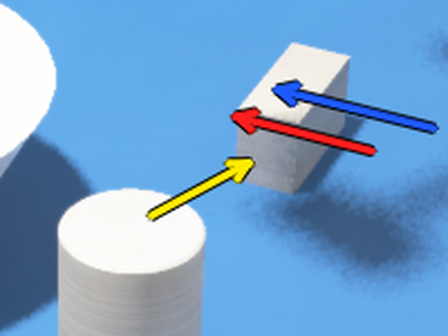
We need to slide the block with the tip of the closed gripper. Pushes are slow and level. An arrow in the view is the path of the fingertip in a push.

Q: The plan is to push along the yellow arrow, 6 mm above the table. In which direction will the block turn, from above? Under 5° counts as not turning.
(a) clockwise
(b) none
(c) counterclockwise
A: b
